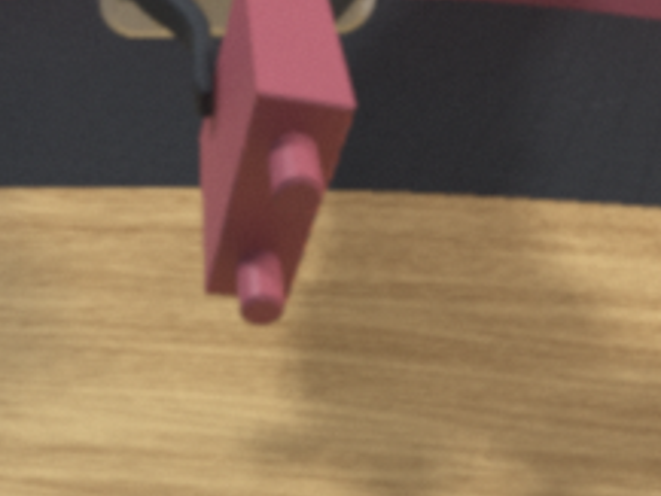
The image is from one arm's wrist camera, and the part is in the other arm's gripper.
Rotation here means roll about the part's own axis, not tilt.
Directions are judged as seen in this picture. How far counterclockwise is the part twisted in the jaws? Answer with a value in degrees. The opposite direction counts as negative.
-12
